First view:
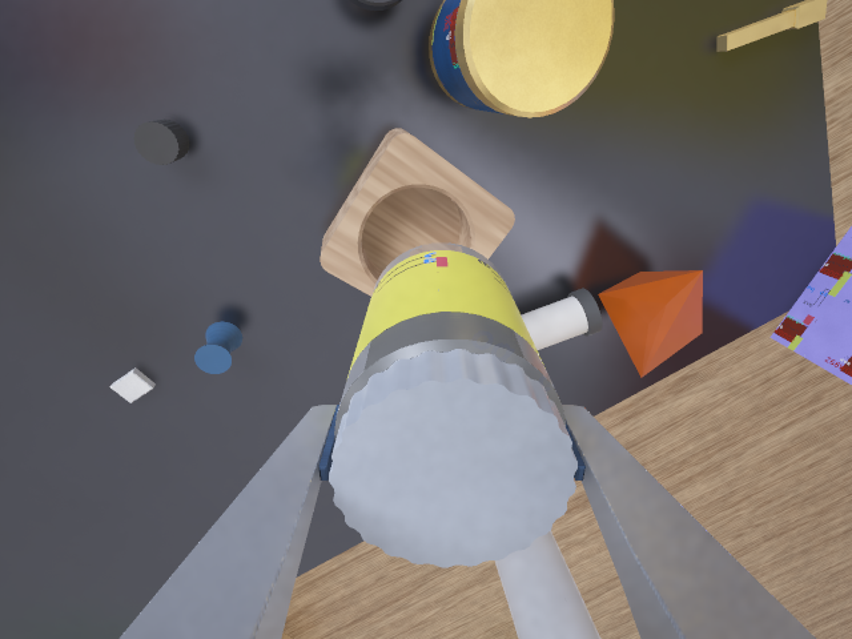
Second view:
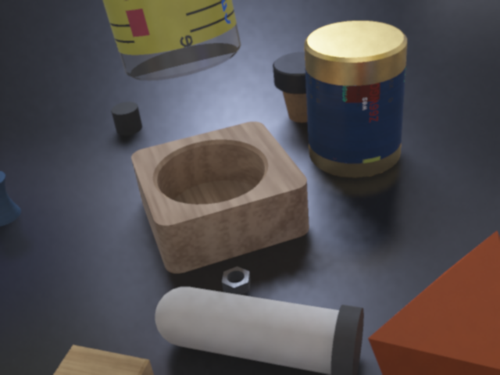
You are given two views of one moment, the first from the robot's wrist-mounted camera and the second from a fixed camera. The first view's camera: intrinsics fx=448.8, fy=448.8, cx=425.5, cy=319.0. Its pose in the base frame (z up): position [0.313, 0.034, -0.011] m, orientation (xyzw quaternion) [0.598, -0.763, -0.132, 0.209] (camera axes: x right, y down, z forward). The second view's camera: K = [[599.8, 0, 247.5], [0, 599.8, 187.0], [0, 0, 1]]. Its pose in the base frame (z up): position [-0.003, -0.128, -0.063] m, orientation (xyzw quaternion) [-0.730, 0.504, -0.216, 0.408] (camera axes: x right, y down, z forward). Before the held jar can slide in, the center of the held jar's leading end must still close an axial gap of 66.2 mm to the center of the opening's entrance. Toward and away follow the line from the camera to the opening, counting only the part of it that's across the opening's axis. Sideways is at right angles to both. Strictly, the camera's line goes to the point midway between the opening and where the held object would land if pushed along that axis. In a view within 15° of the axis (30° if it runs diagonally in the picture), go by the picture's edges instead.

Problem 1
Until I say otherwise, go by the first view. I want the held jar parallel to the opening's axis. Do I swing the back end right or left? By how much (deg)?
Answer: 8° right
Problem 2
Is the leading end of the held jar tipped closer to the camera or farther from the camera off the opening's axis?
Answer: Farther
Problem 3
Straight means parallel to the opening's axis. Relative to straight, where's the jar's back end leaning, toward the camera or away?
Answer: It's leaning toward the camera.
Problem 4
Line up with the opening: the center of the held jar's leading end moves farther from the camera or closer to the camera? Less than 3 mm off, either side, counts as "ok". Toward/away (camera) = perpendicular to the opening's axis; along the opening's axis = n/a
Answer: Closer
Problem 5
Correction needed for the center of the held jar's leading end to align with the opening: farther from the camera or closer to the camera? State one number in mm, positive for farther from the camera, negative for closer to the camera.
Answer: -5.5
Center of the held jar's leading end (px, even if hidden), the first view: [440, 308]
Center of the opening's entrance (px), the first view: [417, 245]
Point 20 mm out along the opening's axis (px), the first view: [423, 257]
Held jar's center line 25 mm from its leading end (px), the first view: [442, 335]
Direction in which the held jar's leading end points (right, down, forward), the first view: [0.00, -0.42, 0.91]
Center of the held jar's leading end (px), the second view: [184, 60]
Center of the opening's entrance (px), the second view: [210, 169]
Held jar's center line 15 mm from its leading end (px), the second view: [176, 29]
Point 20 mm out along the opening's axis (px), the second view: [205, 138]
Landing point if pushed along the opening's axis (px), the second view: [203, 174]
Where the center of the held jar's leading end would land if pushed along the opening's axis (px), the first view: [417, 256]
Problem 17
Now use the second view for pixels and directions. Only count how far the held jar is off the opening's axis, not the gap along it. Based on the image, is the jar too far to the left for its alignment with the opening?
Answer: Yes
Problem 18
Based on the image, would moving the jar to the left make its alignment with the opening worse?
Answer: Yes
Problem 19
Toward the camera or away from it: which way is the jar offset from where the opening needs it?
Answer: Toward
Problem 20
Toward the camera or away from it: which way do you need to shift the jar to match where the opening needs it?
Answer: Away
